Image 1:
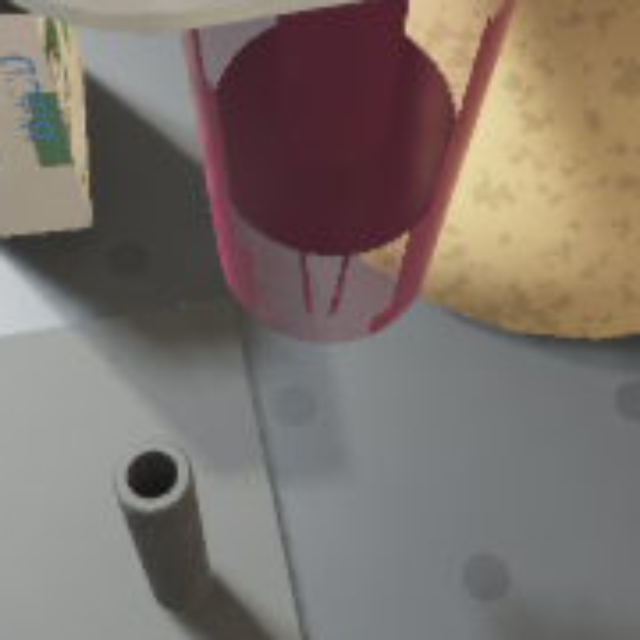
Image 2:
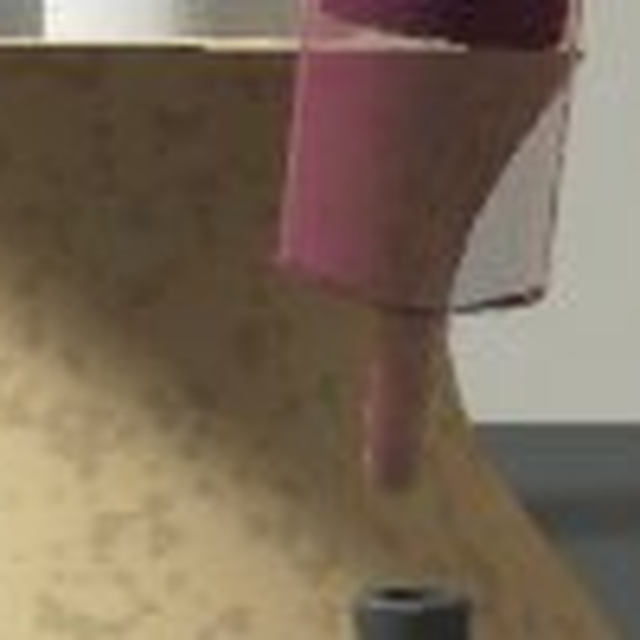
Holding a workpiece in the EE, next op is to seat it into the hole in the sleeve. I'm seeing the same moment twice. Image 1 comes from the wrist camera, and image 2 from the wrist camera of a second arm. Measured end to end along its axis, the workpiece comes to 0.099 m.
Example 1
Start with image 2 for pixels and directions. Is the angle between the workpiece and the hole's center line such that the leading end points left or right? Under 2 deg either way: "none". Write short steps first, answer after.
Leading end at [389, 481]
30 mm back along its center line: [427, 154]
If it were straight, that would be at [383, 146]
The difference has a component of 43.5 px right
At about 11.44 px/mm, that's 43.5 / 11.44 = 3.8 mm
Its top leans asin(3.8 / 30) = 7° that way, so its leading end points left
=> Left

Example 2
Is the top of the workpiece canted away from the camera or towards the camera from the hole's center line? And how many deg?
Towards, 8 deg

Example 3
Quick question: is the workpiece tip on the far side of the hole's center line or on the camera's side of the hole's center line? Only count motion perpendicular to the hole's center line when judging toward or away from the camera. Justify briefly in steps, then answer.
Image 2: leading end at [389, 481], hole at [412, 594]
Image 1: leading end at [321, 300], hole at [152, 474]
Let g be the gap along the axis, d the offset away from image 2's camera, and s the offset to the right in image 2
s ≈ -1.7 mm
In image 2 it looks 10.2 mm out along the axis: 0.98 g + 0.18 d = 10.2
In image 1 it looks 26.3 mm across the axis (right is positive): 0.91 d + 0.42 s = 26.3
Solving: g = 5.0 mm, d = 29.7 mm
=> Far side
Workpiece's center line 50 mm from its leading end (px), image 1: [335, 101]
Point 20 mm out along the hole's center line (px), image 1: [133, 404]
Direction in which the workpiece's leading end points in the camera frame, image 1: [-0.05, 0.35, 0.94]
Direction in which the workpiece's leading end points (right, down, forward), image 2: [-0.16, 0.93, 0.33]
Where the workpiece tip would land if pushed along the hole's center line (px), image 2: [390, 536]
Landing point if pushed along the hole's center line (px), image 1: [320, 320]
